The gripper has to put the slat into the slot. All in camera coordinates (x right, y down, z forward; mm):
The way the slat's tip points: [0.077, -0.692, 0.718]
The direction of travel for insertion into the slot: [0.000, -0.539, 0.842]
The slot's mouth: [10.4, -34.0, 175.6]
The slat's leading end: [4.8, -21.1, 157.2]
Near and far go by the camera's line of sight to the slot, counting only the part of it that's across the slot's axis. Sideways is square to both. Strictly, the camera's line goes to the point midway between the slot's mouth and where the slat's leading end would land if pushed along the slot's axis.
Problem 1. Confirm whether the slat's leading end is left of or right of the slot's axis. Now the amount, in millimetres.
left, 5.7 mm
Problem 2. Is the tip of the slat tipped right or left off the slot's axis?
right
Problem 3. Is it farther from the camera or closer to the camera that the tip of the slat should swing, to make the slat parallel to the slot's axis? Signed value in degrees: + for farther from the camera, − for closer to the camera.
11
